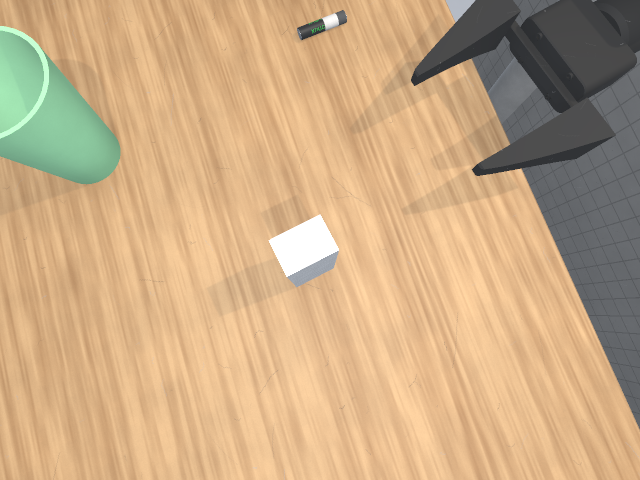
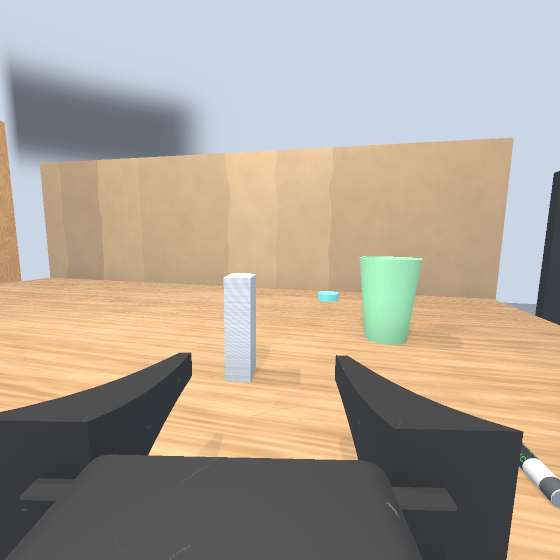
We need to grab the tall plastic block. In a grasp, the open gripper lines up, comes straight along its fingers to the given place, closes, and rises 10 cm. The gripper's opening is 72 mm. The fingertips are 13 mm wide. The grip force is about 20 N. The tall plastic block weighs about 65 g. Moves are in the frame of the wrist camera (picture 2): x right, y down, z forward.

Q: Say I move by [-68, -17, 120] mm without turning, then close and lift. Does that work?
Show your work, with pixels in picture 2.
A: Open fingertips: [156, 308] and [235, 309]
Their height above the table: 64 mm
Way in: a finger hits the tall plastic block at [237, 318].
Answer: No

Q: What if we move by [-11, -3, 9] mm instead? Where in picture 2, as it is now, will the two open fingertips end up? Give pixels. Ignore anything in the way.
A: [175, 354] and [310, 356]
